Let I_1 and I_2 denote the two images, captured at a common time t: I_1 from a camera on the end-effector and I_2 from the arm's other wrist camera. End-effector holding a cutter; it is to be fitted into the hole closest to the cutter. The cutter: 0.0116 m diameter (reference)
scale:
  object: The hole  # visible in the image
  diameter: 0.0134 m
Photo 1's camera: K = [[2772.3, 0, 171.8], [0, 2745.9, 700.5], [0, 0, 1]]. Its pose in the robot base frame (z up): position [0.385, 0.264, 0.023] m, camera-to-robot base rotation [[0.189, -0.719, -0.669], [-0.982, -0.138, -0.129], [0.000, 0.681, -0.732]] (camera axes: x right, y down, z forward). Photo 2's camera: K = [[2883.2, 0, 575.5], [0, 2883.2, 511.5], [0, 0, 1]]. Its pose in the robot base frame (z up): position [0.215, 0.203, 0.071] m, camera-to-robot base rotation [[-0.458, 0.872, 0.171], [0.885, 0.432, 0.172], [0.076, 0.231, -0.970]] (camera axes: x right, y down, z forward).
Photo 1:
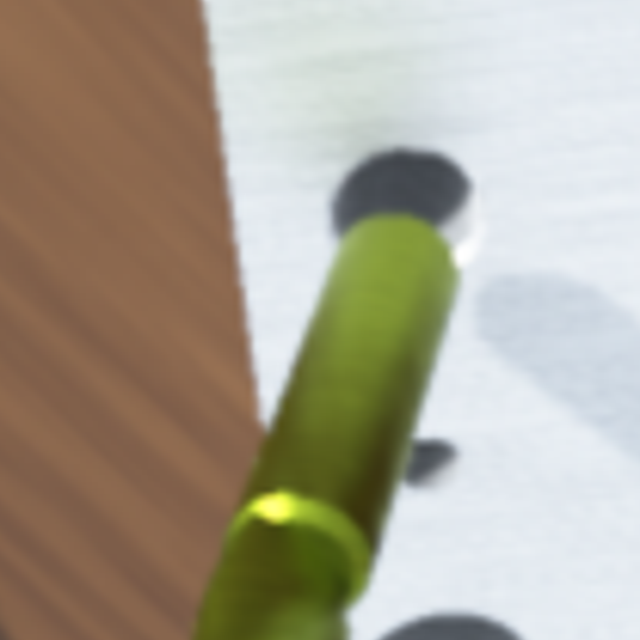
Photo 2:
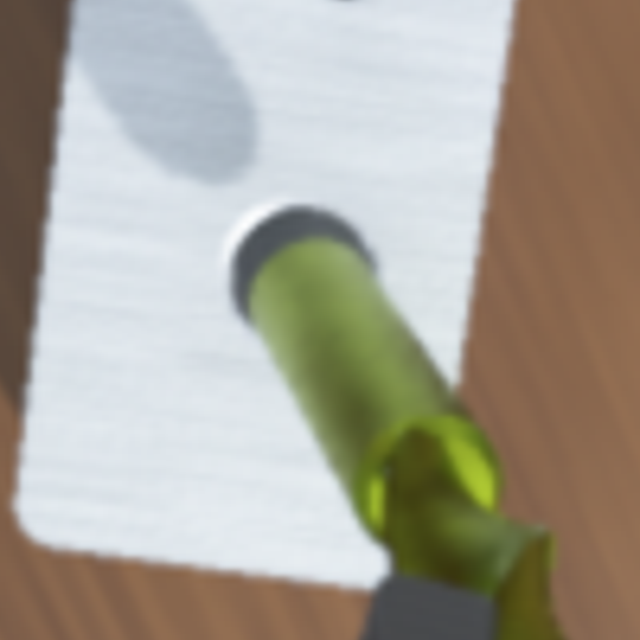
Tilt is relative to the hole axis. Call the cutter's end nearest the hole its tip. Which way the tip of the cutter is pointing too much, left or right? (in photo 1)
It points too much to the right.
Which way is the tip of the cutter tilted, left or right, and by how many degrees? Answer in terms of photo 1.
Right, 12 degrees
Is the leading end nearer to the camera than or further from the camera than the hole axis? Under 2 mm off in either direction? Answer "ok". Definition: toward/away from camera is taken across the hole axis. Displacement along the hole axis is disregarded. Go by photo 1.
ok
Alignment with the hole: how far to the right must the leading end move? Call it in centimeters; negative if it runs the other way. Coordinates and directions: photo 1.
0.12
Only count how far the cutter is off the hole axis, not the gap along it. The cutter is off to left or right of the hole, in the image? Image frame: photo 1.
Left
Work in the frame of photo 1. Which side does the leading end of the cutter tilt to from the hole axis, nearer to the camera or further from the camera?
Further
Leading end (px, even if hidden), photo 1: (398, 267)
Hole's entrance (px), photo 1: (406, 216)
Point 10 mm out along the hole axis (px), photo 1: (413, 278)
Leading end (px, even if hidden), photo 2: (312, 299)
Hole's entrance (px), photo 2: (301, 279)
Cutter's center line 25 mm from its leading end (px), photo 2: (369, 391)
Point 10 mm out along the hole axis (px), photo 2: (299, 296)
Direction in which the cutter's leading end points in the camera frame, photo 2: [-0.26, -0.36, 0.89]
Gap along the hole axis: 0.84 cm
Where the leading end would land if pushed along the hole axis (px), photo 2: (313, 284)
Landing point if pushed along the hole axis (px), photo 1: (392, 215)
